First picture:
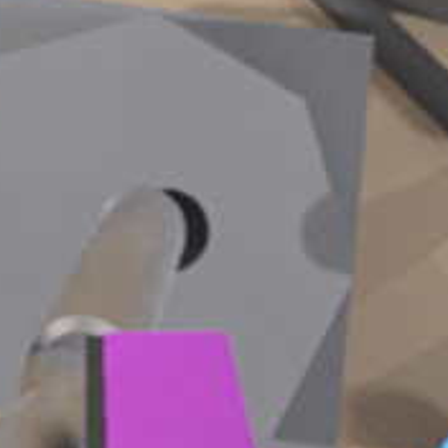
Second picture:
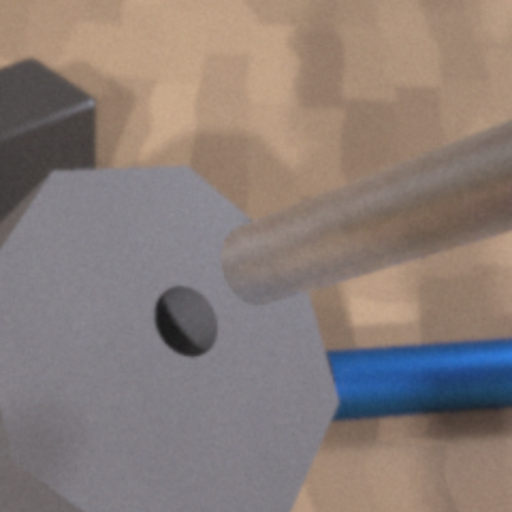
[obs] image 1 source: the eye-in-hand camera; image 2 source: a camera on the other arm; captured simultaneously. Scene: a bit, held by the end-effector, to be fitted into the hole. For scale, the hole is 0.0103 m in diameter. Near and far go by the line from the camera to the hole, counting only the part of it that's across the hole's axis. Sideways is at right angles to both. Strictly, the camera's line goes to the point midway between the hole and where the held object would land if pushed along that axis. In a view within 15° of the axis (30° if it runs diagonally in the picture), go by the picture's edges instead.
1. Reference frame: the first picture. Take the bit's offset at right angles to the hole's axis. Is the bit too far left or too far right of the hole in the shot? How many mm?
Left, 2 mm
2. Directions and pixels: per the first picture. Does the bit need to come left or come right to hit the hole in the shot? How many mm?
Right, 2 mm
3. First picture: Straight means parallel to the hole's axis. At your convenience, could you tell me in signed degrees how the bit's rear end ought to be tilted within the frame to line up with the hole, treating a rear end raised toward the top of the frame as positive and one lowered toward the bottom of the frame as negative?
+8°
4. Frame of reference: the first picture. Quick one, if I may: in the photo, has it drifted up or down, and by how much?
Up, 2 mm
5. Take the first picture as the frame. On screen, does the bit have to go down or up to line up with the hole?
Down
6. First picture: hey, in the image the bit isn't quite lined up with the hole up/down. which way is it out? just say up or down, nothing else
up
